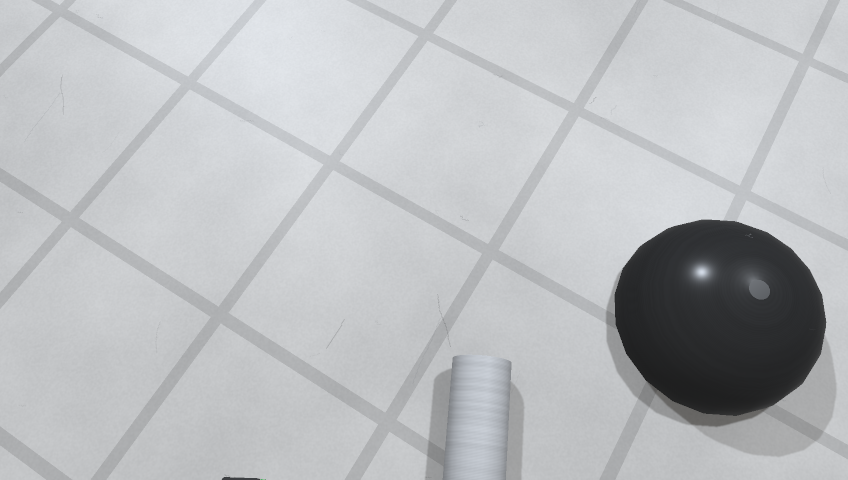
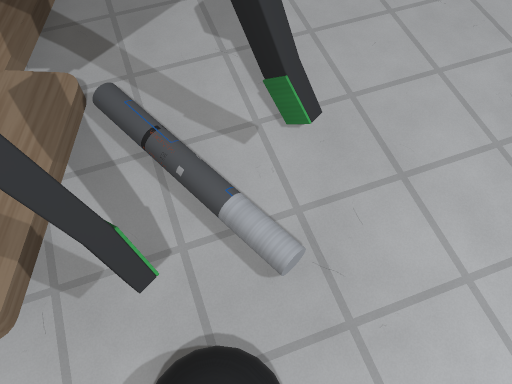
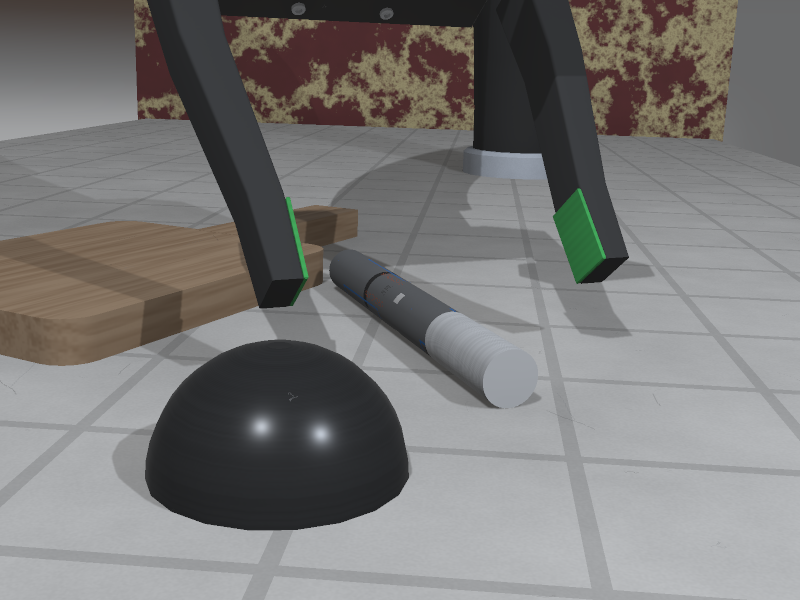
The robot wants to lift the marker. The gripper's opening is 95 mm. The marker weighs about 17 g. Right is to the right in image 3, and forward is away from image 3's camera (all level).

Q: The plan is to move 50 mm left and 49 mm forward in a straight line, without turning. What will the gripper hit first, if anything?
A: Nothing
